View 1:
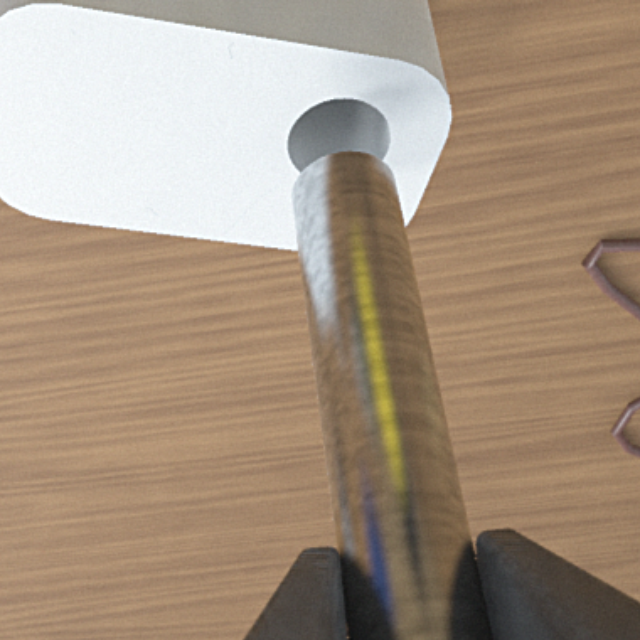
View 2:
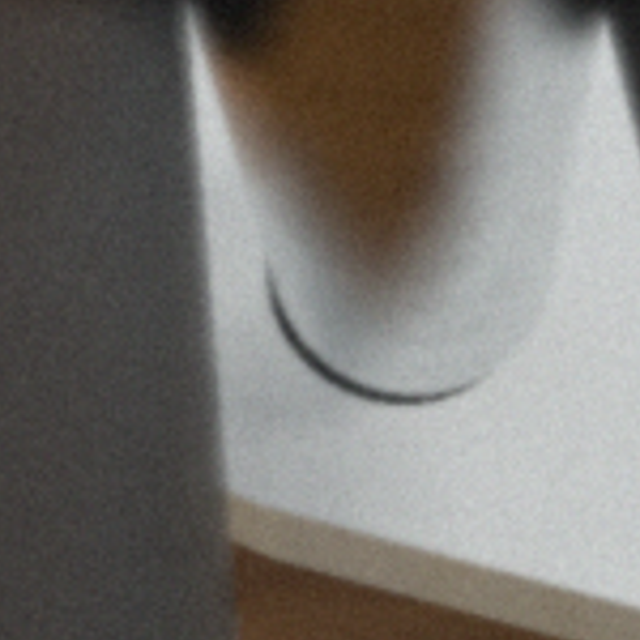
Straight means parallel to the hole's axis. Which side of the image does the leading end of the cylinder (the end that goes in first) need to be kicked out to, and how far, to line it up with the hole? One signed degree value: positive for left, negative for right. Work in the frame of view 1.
-2°
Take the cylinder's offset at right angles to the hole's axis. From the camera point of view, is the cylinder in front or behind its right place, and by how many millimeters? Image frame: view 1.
In front, 0.9 mm
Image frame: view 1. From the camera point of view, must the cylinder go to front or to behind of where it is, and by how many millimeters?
To behind, 0.9 mm
